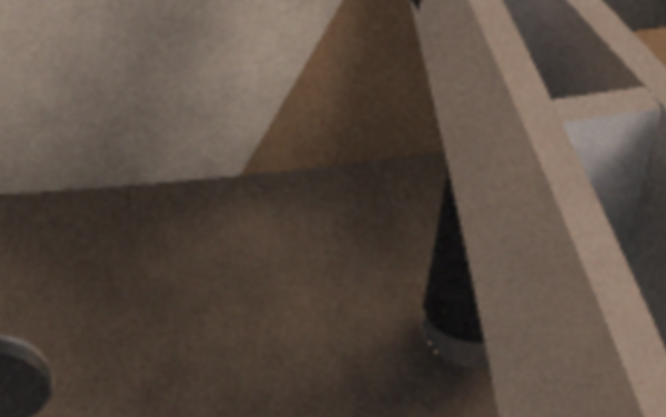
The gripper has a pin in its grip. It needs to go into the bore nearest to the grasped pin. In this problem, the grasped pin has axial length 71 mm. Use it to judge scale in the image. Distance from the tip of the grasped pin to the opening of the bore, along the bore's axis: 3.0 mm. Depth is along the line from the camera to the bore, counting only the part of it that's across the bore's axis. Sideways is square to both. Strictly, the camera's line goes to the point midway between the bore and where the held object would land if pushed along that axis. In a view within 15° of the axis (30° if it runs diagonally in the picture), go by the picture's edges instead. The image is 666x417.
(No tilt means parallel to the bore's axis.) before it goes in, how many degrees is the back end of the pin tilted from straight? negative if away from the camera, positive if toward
-6°
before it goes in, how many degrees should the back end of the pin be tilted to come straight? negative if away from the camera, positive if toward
+6°
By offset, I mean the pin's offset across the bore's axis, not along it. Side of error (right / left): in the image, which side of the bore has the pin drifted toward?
Left
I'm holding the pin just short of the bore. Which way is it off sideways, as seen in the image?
Left.
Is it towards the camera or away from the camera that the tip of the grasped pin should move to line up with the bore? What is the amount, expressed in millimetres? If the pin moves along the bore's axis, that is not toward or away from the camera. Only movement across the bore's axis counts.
0.5 mm away
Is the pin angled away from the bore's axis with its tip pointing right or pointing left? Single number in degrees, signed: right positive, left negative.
3
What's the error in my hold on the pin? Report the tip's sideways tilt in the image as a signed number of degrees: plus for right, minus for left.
3°
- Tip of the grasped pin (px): (476, 308)
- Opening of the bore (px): (479, 324)
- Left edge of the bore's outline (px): (424, 311)
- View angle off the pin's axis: 51°
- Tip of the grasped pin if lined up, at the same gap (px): (484, 306)
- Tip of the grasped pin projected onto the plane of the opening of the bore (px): (471, 325)
